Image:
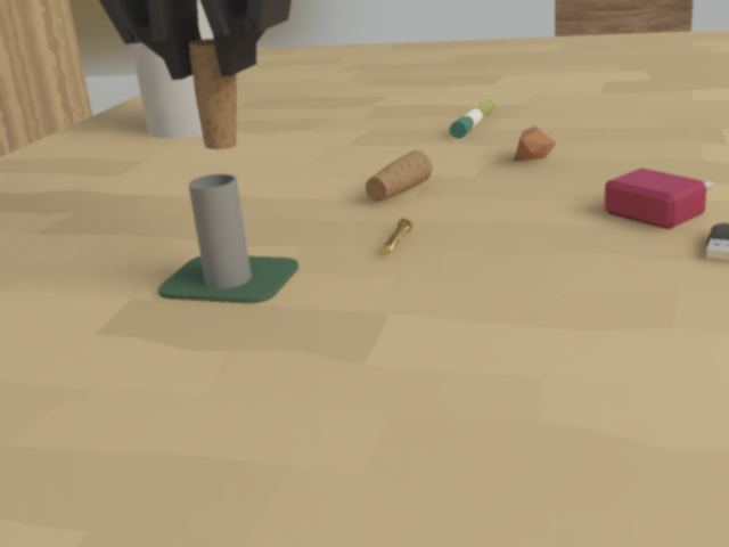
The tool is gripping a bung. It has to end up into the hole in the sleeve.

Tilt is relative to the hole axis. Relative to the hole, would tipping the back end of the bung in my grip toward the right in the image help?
No
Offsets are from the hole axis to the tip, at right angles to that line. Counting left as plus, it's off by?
-5.9 mm
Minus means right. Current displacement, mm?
-5.9 mm
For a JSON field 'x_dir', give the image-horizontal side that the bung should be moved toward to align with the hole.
left
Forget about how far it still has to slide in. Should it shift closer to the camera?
Yes
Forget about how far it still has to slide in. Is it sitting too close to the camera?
No
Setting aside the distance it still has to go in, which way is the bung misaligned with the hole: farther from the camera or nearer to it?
Farther
